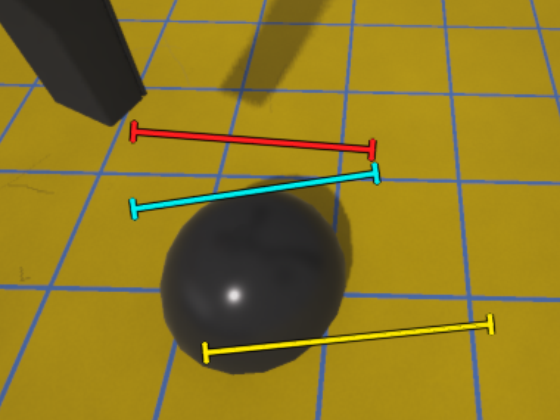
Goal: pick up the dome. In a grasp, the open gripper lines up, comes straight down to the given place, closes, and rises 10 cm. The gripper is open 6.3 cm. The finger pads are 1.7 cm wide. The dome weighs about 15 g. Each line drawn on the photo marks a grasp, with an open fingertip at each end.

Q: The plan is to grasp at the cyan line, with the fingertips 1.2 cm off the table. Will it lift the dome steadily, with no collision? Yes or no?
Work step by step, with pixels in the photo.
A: Open fingertips: (133, 208) and (375, 173)
Way in: clear.
The fingers overlap it by 0.8 cm from their tips.
They meet a corner or a slope.
That's too steep for friction to hold.
Answer: No
